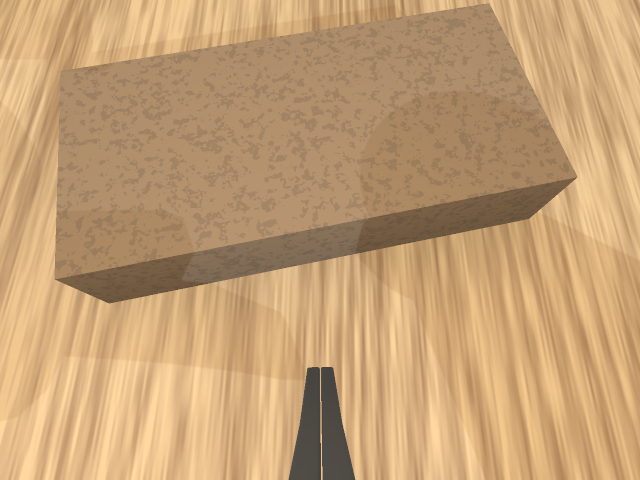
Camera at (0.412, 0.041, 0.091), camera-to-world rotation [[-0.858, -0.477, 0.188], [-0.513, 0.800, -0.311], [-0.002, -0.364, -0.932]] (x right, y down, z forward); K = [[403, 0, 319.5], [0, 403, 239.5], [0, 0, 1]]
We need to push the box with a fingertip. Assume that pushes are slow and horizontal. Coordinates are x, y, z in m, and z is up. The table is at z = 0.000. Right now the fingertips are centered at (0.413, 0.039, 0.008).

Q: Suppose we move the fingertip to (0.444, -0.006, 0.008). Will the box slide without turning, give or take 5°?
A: Yes.

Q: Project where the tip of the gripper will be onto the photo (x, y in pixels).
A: (307, 147)

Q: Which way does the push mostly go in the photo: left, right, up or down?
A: up

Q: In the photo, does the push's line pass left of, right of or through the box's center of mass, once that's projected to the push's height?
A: Through it

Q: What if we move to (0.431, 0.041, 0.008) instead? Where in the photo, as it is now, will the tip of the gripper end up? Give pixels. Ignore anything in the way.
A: (241, 341)
